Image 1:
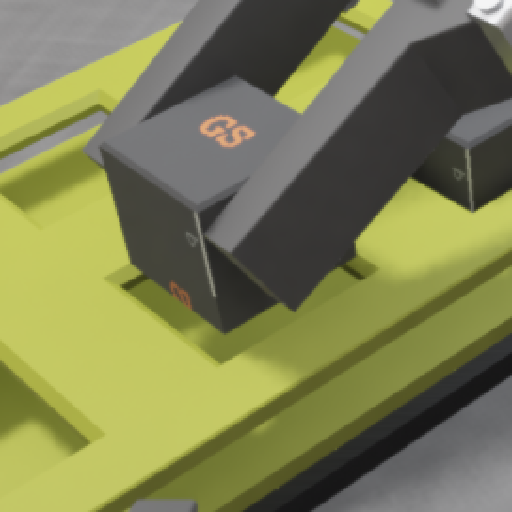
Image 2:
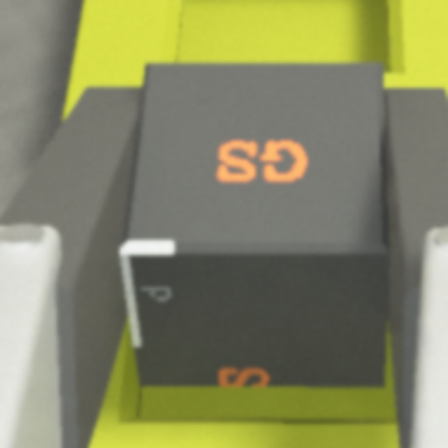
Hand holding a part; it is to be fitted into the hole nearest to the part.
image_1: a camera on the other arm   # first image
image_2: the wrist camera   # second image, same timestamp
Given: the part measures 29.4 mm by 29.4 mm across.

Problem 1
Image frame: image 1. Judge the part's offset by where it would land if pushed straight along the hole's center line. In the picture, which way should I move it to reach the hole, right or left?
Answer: left

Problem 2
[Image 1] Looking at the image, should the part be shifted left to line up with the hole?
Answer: Yes

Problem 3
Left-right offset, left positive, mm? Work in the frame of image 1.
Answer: -1 mm
